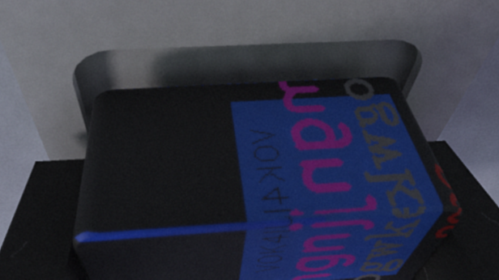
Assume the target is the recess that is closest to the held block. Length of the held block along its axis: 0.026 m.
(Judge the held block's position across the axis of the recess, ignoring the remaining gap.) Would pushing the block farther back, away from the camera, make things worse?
Yes
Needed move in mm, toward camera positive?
3 mm
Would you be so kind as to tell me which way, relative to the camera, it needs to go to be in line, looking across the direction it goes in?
Toward the camera
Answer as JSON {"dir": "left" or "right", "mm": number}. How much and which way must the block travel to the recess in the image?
{"dir": "right", "mm": 1}
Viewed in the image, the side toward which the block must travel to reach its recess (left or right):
Right
